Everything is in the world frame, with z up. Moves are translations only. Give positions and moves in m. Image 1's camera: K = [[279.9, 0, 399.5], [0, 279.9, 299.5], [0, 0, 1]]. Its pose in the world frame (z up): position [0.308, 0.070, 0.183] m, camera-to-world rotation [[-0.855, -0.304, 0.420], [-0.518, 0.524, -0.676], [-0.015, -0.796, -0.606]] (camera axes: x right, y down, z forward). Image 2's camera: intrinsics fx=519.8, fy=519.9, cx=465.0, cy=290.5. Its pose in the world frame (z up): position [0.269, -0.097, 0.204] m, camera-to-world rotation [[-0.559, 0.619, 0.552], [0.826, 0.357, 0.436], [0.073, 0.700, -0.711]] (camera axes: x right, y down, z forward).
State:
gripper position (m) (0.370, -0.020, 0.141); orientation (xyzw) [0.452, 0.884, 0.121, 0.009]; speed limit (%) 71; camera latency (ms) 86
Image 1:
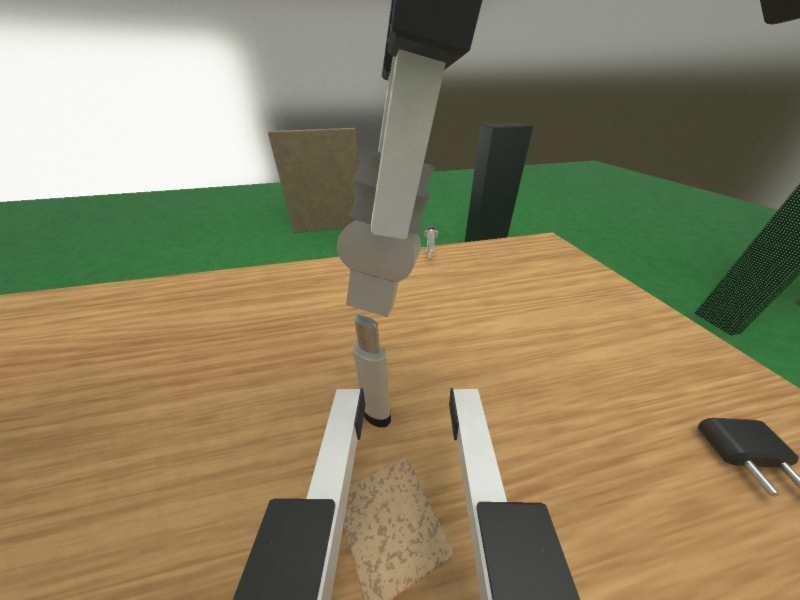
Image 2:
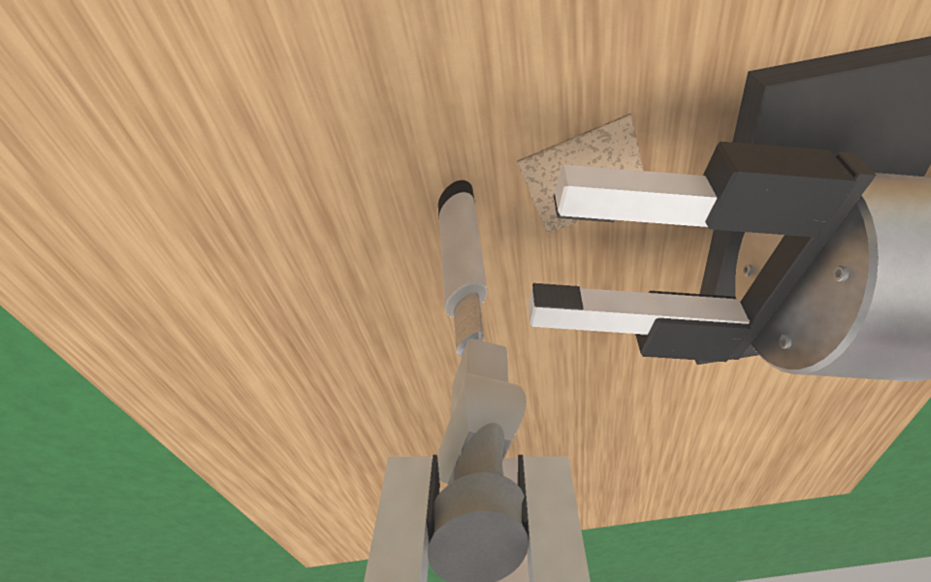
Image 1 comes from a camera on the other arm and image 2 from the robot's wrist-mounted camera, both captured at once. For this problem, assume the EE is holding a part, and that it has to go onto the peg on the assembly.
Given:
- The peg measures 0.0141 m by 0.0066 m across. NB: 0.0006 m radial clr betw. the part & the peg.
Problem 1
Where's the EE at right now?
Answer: (0.370, -0.020, 0.141)
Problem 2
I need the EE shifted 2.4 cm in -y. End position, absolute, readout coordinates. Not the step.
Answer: (0.370, -0.044, 0.141)
